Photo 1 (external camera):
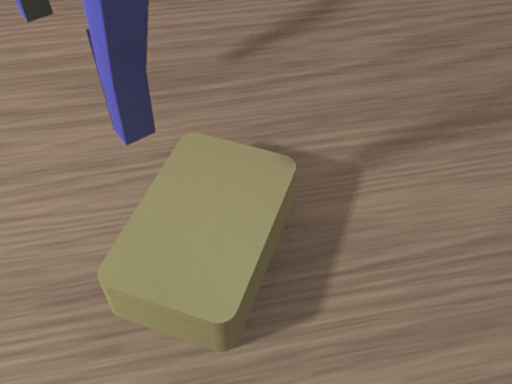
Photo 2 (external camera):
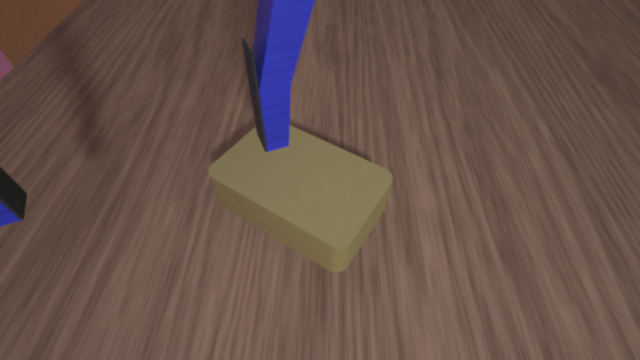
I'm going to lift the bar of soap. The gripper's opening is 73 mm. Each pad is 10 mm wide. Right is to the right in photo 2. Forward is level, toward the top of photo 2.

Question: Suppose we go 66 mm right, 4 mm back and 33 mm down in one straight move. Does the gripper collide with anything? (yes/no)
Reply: no
